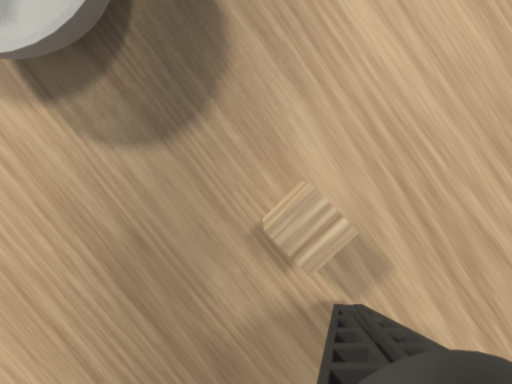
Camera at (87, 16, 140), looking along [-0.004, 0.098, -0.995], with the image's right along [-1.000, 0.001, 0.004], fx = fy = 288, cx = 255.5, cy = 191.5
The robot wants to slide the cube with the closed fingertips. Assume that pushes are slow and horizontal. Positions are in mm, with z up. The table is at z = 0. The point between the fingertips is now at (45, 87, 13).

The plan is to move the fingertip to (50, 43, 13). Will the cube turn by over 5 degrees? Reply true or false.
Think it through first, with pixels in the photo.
The push goes from (347, 316) to (338, 224).
In the photo, it goes mostly up.
The center of mass is at (305, 224).
The push's line passes right of the center of mass.
Pushing up, right of the center of mass, turns it counterclockwise.
Answer: true
